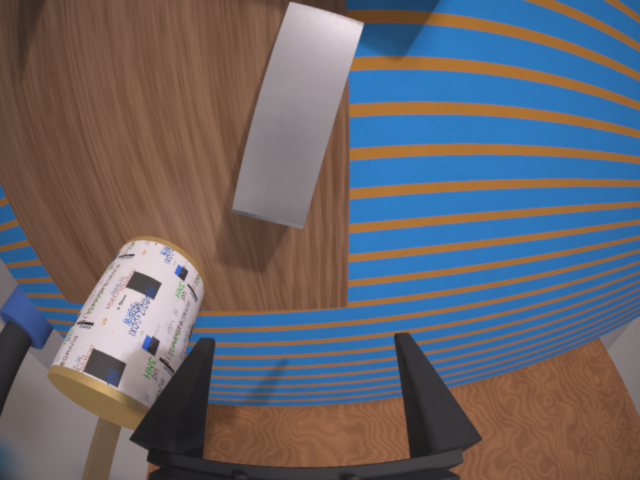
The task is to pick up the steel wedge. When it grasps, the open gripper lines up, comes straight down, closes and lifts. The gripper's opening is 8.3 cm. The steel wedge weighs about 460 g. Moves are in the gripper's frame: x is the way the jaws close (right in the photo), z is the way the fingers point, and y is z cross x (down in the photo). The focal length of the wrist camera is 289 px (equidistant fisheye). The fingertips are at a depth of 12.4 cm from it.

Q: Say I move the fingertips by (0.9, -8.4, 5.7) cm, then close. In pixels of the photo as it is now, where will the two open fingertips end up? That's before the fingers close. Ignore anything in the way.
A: (223, 120) and (405, 112)

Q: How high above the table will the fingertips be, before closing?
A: 1.5 cm

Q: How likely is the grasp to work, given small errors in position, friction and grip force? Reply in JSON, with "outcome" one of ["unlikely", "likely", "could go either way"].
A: {"outcome": "could go either way"}

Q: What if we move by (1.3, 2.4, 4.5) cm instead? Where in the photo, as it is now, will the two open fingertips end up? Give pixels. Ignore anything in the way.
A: (261, 302) and (394, 296)

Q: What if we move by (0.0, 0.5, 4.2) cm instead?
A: (233, 284) and (378, 279)

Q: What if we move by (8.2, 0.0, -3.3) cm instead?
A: (406, 401) and (560, 362)

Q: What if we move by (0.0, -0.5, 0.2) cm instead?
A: (212, 330) and (395, 325)

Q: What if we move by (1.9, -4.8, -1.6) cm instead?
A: (215, 297) and (480, 284)

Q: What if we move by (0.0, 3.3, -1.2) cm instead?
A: (229, 391) and (387, 388)

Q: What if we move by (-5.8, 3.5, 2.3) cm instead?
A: (158, 336) and (279, 341)

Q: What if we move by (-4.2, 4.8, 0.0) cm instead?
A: (177, 378) and (308, 385)
